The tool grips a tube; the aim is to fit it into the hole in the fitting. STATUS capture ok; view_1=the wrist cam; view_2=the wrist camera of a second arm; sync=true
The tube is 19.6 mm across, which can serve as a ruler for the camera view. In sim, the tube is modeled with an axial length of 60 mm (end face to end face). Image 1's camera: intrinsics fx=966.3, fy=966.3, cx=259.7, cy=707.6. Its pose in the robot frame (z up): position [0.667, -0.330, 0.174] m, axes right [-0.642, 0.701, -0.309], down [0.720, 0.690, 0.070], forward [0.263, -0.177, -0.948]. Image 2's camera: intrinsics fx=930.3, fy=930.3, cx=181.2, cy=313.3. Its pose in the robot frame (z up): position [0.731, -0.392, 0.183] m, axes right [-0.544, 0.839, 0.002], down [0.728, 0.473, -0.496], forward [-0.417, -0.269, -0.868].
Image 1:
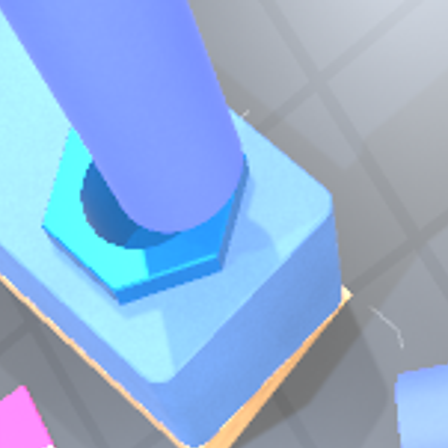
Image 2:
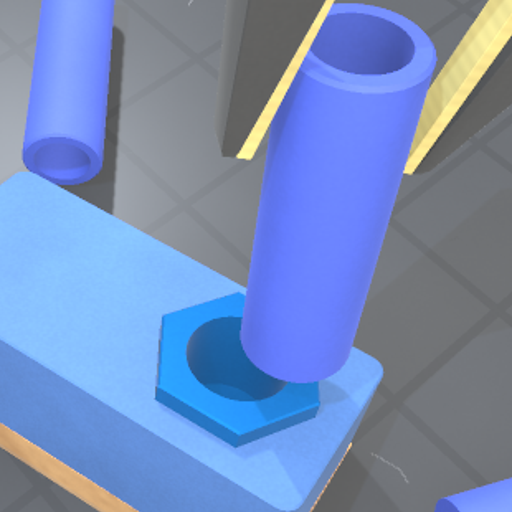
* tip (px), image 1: (177, 168)
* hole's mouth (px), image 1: (141, 189)
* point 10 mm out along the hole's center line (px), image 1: (123, 145)
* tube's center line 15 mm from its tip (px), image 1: (141, 94)
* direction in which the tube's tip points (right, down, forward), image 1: [0.23, 0.10, 0.97]
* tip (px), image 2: (295, 337)
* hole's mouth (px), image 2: (239, 357)
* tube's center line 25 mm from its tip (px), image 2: (317, 237)
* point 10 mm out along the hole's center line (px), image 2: (249, 321)
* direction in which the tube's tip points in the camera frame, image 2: [-0.04, 0.65, 0.76]
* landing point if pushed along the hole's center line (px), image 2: (284, 368)
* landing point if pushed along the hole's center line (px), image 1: (190, 205)
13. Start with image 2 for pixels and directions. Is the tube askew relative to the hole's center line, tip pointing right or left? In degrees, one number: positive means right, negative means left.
5
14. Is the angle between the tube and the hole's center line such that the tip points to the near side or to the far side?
far side
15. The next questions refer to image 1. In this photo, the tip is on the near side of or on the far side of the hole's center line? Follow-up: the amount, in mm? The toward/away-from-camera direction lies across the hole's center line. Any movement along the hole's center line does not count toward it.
5.9 mm to the near side
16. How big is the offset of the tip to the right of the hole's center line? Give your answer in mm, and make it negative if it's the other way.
6.2
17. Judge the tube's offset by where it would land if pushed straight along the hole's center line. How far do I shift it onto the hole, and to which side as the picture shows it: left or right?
6.2 mm to the left
